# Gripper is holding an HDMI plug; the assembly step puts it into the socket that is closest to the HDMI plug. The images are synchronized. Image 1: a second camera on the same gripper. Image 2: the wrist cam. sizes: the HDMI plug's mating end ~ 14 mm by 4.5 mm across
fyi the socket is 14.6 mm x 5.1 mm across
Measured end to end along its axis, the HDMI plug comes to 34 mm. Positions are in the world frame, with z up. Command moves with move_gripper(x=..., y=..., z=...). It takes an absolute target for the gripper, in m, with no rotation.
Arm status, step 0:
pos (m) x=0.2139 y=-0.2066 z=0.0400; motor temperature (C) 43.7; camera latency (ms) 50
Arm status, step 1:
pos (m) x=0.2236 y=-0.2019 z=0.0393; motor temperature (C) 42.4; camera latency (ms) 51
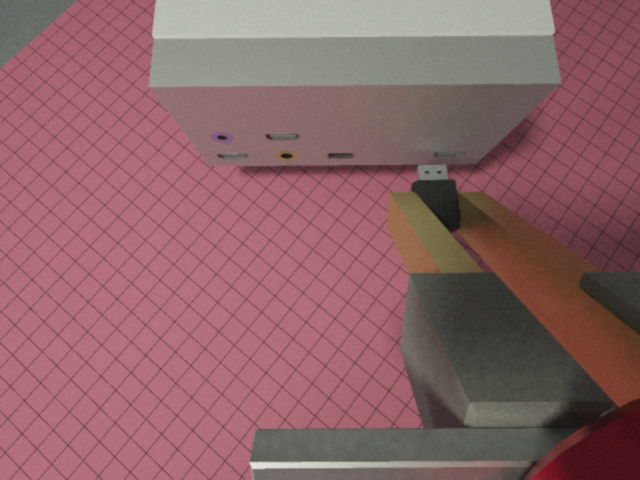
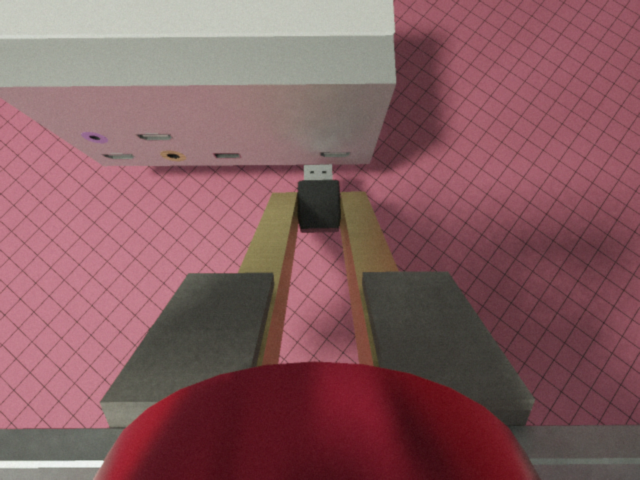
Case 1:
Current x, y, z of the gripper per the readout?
x=0.2236 y=-0.2019 z=0.0393
